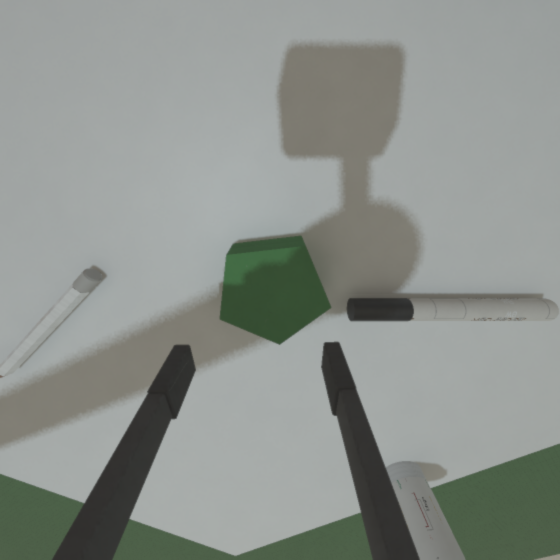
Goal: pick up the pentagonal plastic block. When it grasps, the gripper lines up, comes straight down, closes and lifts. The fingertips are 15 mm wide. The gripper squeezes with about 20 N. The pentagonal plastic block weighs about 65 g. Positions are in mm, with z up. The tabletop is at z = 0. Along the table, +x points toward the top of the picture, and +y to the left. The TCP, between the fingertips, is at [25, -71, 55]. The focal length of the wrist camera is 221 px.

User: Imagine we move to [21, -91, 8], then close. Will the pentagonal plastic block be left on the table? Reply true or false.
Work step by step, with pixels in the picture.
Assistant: Open fingertips: [246, 310] and [338, 308]
Their height above the table: 8 mm
Way in: a finger hits the pentagonal plastic block at [231, 311].
Answer: true
